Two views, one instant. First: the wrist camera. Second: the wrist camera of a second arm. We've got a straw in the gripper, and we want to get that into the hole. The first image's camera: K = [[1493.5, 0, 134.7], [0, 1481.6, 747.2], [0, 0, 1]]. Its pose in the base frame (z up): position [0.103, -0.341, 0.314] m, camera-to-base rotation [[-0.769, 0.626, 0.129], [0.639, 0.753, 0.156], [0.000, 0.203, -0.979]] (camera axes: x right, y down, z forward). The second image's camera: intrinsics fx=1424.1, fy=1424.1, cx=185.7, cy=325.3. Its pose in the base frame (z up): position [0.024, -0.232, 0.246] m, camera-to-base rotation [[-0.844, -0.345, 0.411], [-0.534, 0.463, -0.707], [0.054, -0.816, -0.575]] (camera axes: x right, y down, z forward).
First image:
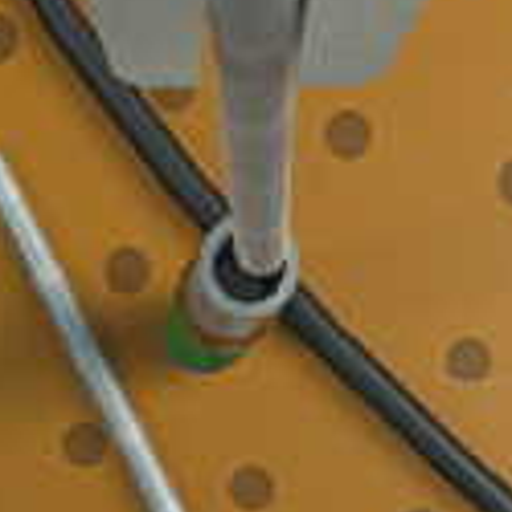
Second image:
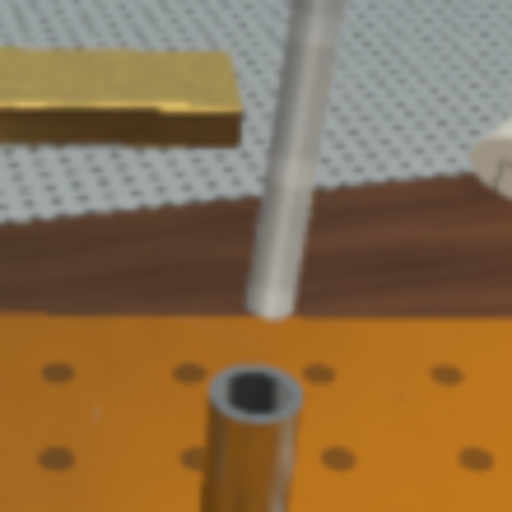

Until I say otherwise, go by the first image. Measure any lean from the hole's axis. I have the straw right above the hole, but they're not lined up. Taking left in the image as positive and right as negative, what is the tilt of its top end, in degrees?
5°

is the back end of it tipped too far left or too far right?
left

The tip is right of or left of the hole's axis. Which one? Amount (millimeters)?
0 mm

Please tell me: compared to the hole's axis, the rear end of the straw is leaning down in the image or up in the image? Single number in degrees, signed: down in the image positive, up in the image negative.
-5

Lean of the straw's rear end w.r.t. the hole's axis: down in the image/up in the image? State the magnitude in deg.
Up, 5°
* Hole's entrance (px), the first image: (248, 265)
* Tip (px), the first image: (261, 248)
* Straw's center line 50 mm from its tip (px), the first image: (255, 79)
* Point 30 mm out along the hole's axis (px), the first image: (274, 226)
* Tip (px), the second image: (268, 307)
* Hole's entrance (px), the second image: (255, 392)
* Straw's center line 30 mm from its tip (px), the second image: (311, 40)
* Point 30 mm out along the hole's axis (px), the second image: (280, 161)
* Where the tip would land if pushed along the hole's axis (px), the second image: (259, 394)
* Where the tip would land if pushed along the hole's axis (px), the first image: (252, 262)

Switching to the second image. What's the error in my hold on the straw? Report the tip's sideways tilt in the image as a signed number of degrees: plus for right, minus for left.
-3°
